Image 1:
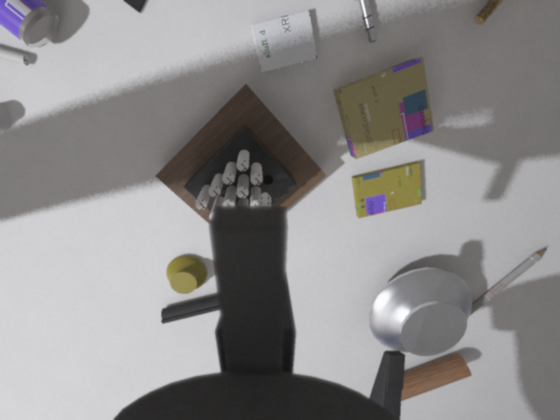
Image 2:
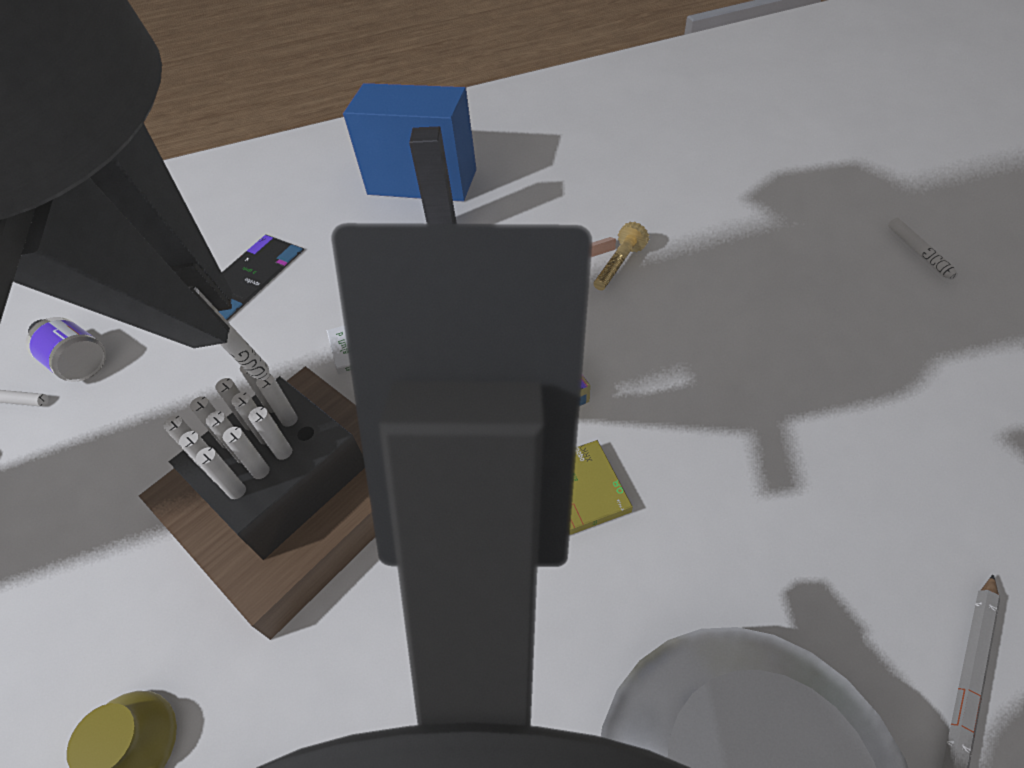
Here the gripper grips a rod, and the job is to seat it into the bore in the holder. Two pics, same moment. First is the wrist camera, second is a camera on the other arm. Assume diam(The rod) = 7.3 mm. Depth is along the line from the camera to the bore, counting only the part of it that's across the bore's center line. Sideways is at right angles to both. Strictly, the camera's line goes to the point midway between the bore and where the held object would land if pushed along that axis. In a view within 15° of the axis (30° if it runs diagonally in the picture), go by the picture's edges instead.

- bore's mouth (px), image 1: (268, 179)
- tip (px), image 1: (265, 195)
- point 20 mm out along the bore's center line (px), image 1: (269, 188)
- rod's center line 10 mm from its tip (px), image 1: (264, 204)
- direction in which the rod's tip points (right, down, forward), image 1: [0.00, -0.52, 0.85]
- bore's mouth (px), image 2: (305, 433)
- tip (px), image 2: (264, 375)
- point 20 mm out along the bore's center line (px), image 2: (289, 407)
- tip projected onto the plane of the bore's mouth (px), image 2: (298, 430)
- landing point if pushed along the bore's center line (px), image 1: (263, 177)
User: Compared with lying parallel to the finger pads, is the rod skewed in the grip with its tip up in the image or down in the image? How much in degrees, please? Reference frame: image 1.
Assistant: 0°
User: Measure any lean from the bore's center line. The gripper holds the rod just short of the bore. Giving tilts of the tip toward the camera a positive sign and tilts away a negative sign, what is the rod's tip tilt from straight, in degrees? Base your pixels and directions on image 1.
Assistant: +9°
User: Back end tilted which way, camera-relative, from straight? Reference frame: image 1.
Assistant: Away from the camera.
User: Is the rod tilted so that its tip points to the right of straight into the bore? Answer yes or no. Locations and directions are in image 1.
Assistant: yes
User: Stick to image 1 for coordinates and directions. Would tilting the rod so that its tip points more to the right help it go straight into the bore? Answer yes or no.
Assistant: no
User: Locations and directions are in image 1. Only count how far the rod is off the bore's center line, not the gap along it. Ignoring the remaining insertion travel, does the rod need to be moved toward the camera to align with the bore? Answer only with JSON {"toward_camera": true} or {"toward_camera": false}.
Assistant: {"toward_camera": false}
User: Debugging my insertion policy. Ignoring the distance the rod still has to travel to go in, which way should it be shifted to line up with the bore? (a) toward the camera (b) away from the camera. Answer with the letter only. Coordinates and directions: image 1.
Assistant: b
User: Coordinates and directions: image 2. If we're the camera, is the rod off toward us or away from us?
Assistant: away from us
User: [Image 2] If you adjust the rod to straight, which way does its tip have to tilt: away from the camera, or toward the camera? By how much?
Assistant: Toward the camera, 7 degrees
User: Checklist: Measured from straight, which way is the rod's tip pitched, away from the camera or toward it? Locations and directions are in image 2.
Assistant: The tip is pitched 7° away from the camera.
